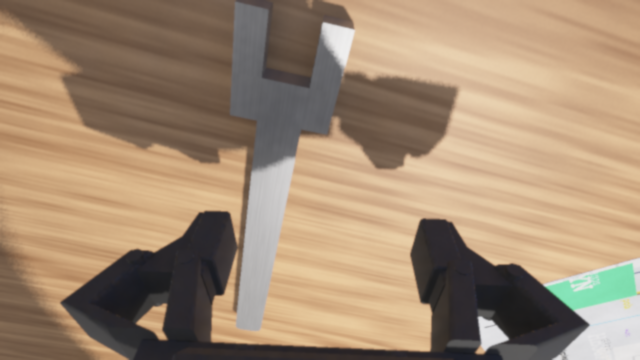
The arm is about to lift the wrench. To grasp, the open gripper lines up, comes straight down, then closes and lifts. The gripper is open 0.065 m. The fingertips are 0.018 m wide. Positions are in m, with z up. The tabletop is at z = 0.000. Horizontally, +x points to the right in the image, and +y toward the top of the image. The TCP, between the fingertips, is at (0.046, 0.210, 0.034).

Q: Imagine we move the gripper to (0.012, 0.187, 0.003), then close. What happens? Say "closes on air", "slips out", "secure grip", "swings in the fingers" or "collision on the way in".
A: secure grip
